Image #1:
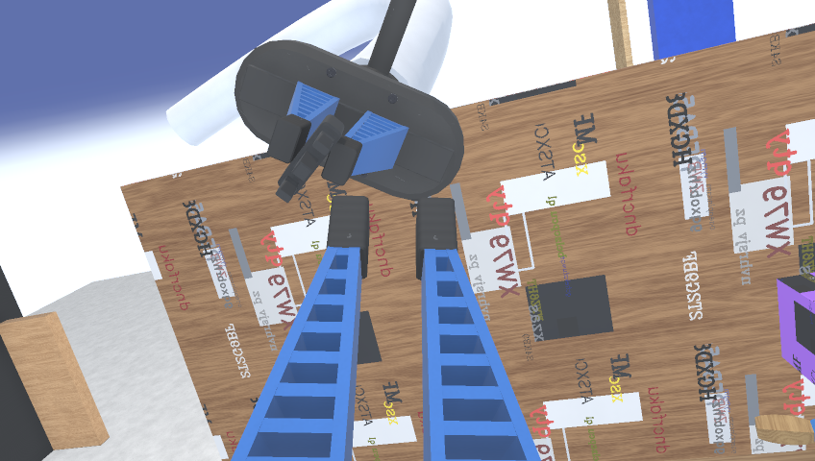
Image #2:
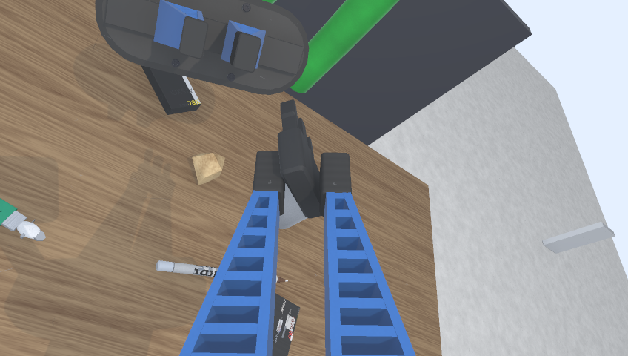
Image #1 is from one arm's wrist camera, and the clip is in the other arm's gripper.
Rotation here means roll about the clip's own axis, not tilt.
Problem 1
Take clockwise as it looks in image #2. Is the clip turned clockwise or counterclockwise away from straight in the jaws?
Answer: counterclockwise
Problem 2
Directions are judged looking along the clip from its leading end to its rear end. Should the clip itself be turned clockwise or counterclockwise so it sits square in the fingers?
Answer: counterclockwise
